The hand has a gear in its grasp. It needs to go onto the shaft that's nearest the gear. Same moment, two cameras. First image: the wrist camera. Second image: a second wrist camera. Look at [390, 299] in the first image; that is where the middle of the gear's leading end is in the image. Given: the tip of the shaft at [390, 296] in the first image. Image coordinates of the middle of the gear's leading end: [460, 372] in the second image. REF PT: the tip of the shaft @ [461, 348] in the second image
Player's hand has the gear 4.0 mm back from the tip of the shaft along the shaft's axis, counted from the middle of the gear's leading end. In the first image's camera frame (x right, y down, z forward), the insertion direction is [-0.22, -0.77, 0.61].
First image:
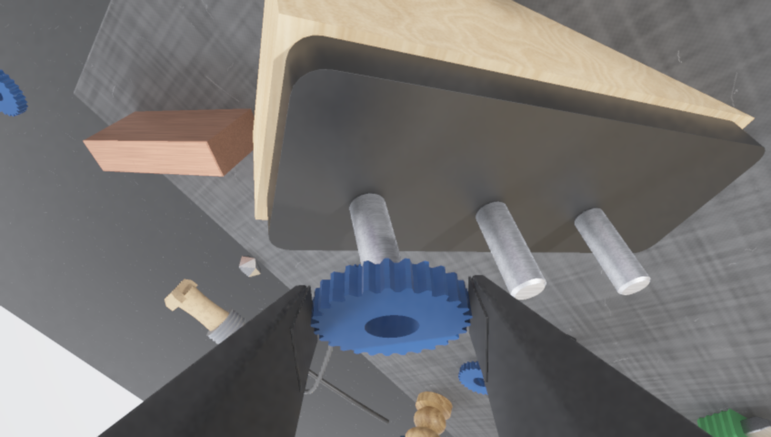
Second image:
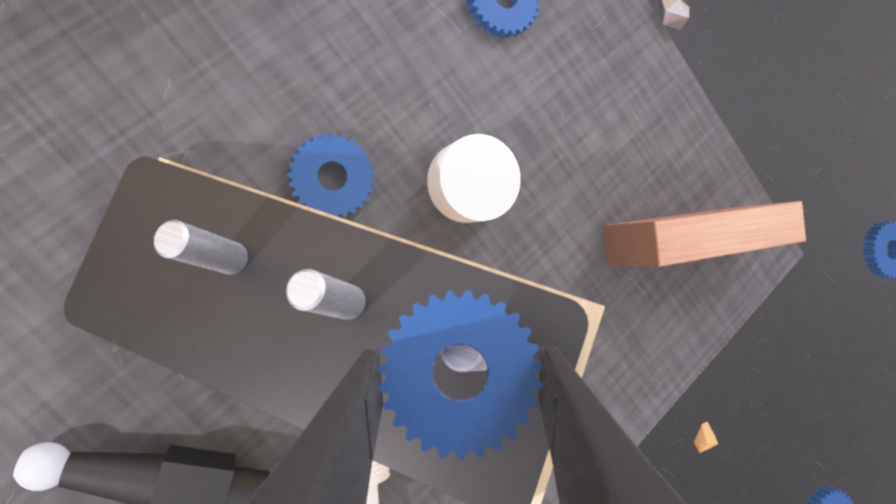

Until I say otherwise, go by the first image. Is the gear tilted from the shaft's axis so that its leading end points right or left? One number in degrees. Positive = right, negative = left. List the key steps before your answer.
Leading end at [390, 299]
10 mm back along its center line: [392, 337]
If it were straight, that would be at [400, 336]
The difference has a component of 7.8 px left
At about 4.21 px/mm, that's 7.8 / 4.21 = 1.9 mm
Its back end leans asin(1.9 / 10) = 11° that way, so its leading end points right
Answer: 11
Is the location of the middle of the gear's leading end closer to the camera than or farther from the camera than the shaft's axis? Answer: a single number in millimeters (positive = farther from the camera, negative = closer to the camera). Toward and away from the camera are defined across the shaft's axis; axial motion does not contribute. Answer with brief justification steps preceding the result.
Leading end at [390, 299], shaft at [390, 296]
Gap along the axis ≈ 4.0 mm
Pushed straight on, it lands at [387, 286]
Its miss has a component of 10.7 px closer to the camera
Scale that way ≈ 1.82 px/mm
Offset = 10.7 / 1.82 = 5.9 mm
Answer: -5.9
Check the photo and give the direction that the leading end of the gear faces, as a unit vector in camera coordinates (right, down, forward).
[-0.04, -0.79, 0.61]
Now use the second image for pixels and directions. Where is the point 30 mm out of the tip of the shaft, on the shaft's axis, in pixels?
[434, 344]
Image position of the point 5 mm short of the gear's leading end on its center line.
[460, 372]
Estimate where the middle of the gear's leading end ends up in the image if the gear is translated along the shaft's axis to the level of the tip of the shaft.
[463, 372]
